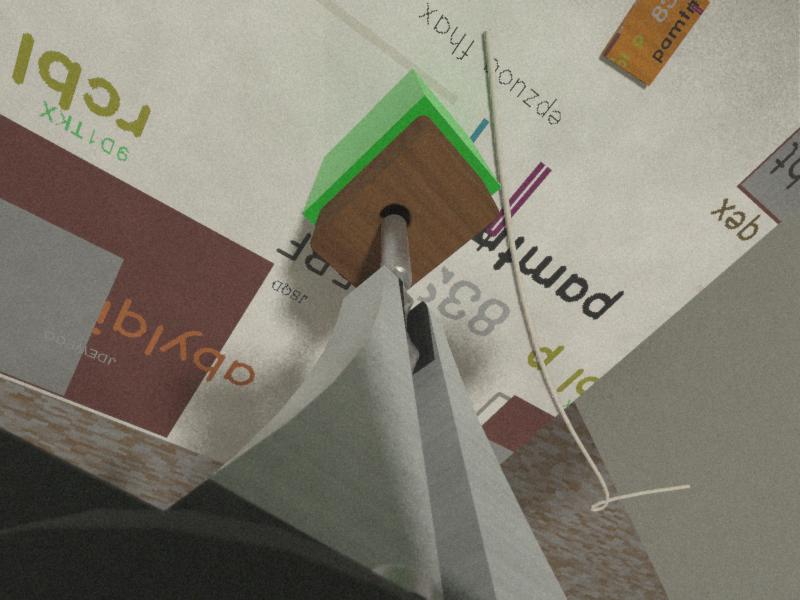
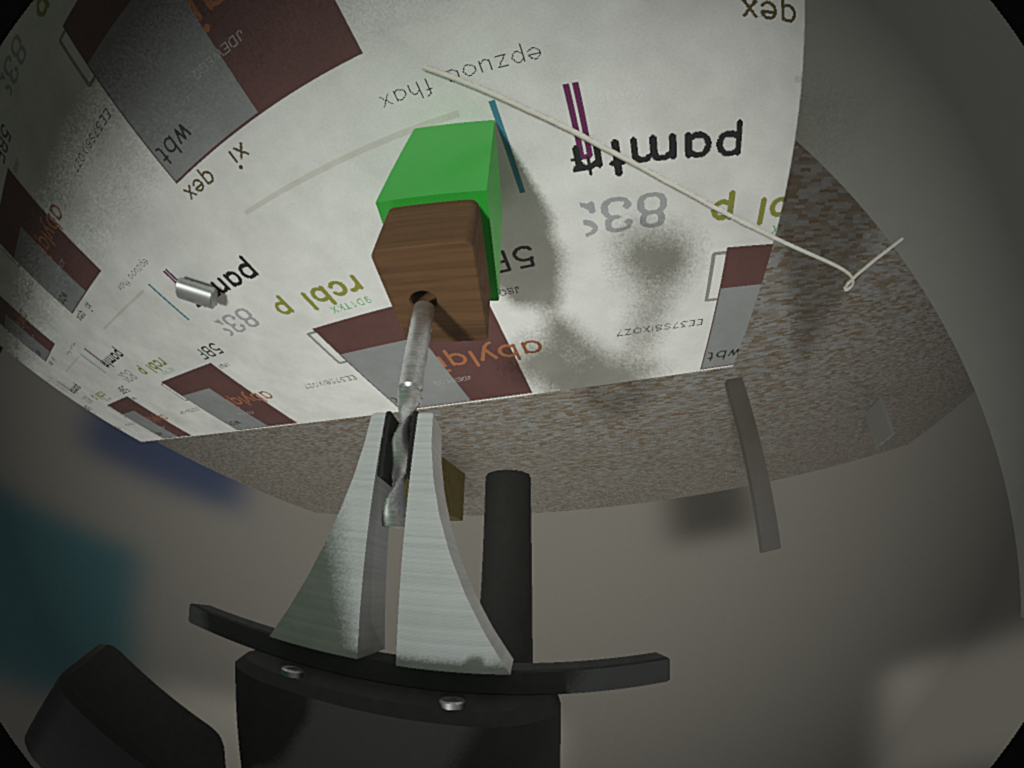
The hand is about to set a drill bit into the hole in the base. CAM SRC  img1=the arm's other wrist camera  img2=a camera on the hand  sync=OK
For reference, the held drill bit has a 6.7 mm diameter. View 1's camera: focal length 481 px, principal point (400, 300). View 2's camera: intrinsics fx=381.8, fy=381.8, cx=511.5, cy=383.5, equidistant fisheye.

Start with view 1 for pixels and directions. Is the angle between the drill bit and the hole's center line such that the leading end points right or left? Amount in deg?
0 degrees

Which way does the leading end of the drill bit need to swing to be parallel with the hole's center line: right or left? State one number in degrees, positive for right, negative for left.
0

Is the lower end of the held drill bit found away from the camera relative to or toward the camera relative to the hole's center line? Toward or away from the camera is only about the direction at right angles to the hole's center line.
away

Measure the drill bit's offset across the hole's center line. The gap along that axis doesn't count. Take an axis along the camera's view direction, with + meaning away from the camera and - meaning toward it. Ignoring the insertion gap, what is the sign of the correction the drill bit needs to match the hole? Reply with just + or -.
-

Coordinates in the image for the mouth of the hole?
(394, 220)

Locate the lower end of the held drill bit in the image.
(393, 225)

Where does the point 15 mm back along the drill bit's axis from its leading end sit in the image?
(394, 250)

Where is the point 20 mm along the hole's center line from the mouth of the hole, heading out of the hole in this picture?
(396, 253)

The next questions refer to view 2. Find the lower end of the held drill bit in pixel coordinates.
(424, 306)

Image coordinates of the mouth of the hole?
(423, 300)

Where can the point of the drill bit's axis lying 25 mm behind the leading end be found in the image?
(413, 374)

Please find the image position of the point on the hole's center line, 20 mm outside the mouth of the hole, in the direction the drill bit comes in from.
(414, 352)

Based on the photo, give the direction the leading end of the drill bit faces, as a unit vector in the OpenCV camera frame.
[0.00, -0.86, 0.50]

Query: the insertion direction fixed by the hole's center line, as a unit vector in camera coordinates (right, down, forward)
[0.00, -0.86, 0.51]

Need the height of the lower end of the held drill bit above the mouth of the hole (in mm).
1.7 mm

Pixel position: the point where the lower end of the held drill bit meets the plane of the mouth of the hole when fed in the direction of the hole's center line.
(425, 302)

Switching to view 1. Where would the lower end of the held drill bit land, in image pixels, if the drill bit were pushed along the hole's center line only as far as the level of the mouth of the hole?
(393, 222)
